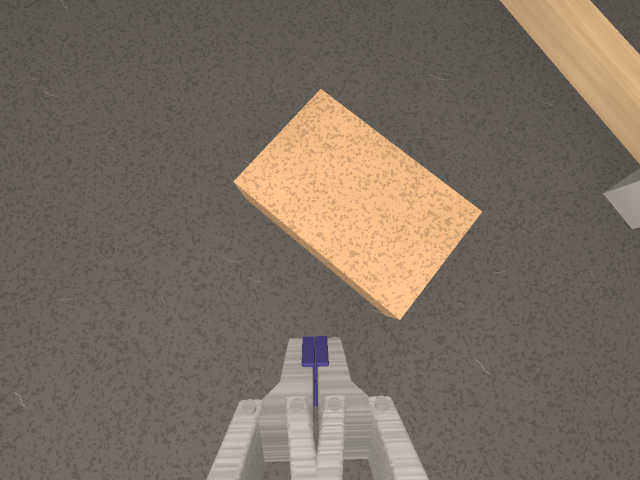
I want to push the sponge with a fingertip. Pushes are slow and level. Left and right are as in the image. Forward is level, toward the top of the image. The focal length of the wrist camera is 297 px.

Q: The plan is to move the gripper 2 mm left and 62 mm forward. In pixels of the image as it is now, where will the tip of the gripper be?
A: (312, 217)

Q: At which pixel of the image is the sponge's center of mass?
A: (353, 205)

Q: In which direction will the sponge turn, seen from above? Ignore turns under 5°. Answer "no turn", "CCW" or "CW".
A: CW

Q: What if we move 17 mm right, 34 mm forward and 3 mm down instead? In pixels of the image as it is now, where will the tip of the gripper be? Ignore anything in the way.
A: (352, 278)

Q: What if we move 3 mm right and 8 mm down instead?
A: (321, 353)

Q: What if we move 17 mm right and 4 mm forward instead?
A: (353, 348)

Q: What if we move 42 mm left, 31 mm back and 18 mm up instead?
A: (193, 461)
